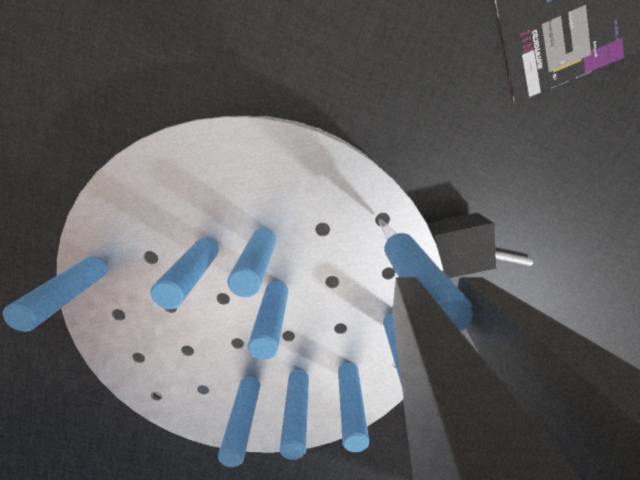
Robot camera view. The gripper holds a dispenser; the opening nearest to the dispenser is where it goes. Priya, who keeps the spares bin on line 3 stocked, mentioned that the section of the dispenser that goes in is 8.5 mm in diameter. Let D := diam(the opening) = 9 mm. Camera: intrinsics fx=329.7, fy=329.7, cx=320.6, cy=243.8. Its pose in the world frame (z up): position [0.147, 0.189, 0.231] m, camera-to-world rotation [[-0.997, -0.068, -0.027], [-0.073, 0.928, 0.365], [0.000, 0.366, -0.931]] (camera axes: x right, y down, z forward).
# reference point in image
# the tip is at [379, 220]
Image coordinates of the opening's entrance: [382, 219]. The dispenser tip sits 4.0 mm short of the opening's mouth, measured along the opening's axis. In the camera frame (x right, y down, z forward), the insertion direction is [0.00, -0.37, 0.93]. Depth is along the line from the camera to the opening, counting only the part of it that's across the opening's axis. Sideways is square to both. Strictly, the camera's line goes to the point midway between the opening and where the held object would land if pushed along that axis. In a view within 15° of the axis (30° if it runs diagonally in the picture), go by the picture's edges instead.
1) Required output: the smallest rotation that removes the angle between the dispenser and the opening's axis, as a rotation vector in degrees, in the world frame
[1, 4, 0]

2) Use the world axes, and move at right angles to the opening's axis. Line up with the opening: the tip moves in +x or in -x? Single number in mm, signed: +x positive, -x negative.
-2

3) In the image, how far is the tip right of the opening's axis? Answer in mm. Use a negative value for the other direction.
-2

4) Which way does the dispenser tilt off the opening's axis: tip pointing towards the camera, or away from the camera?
towards

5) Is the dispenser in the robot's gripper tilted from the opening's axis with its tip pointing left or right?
left

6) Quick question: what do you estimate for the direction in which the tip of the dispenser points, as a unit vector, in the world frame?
[0.06, -0.01, -1.00]

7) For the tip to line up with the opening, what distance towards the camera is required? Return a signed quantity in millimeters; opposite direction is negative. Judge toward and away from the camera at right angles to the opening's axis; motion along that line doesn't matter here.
-2
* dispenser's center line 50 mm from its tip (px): [406, 256]
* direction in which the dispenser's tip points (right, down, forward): [-0.06, -0.38, 0.92]
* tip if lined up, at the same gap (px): [383, 221]
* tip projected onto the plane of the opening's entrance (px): [378, 217]
